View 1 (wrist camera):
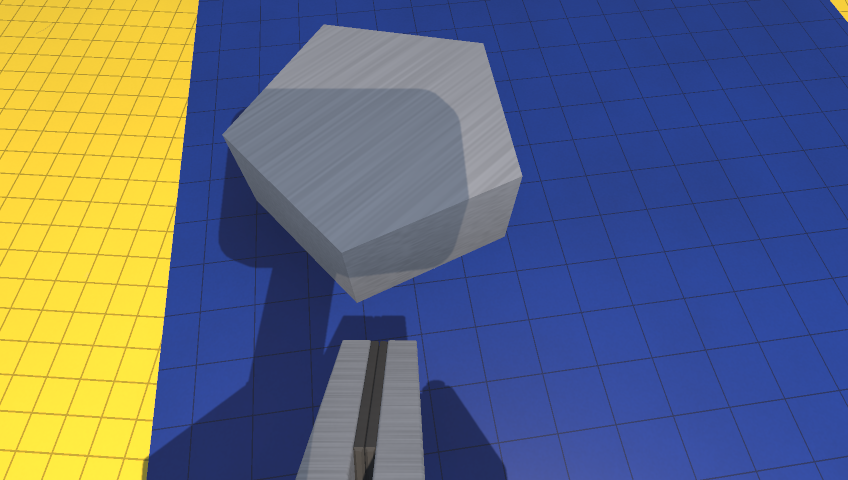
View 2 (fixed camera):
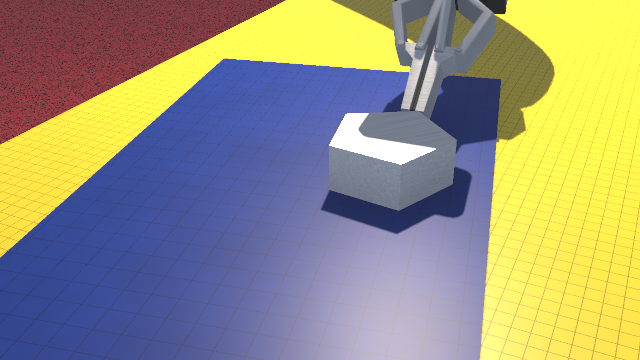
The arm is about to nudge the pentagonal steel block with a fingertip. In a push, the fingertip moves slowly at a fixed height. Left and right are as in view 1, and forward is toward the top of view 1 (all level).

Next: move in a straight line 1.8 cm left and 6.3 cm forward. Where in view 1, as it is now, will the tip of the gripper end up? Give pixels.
(329, 167)

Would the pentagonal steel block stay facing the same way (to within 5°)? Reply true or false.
false
